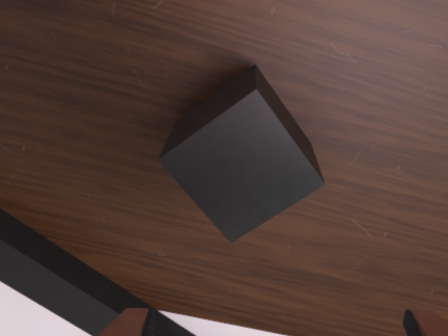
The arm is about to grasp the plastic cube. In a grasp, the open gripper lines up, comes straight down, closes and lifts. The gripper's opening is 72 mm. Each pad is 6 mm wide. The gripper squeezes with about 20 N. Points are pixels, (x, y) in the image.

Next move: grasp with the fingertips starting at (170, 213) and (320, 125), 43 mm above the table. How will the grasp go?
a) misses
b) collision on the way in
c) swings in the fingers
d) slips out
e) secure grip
e
